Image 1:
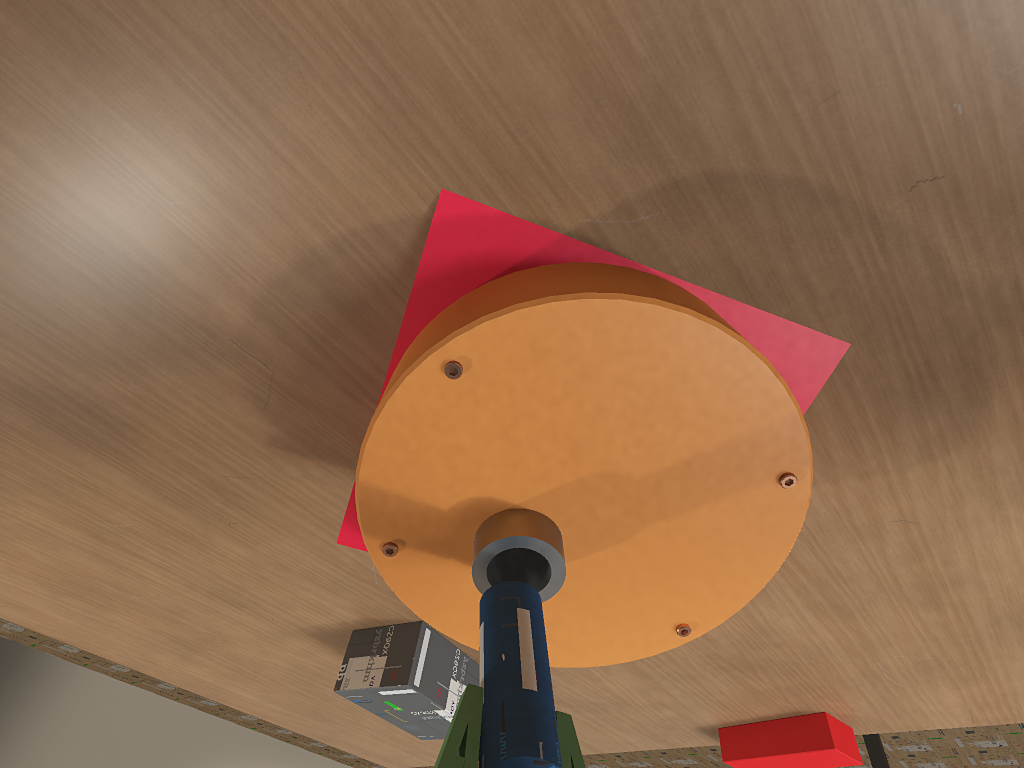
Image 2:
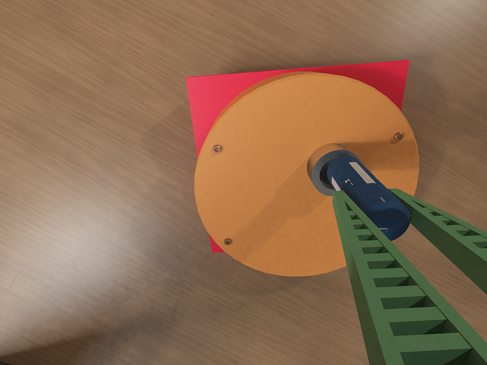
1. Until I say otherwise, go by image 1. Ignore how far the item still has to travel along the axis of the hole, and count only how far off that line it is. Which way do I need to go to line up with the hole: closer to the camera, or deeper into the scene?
Closer to the camera.
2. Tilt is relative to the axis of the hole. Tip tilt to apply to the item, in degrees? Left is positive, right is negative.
-2.7°
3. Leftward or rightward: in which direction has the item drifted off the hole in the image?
Leftward
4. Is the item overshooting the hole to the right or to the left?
left
